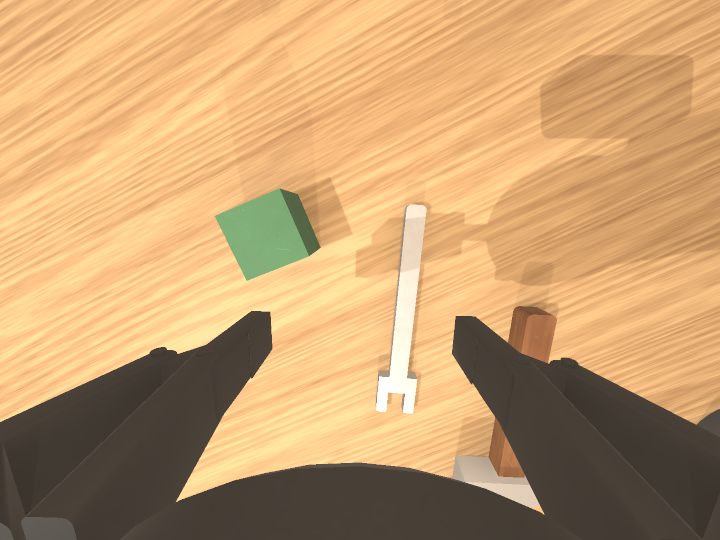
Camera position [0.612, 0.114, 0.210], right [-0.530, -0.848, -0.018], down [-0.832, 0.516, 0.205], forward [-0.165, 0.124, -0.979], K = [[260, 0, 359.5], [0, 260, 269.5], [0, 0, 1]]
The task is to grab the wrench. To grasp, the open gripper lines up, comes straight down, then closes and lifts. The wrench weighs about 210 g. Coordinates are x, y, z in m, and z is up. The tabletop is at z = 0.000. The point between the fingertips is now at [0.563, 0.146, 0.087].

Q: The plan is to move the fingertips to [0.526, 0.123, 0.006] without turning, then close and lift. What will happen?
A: It's held firmly, and lifts cleanly.
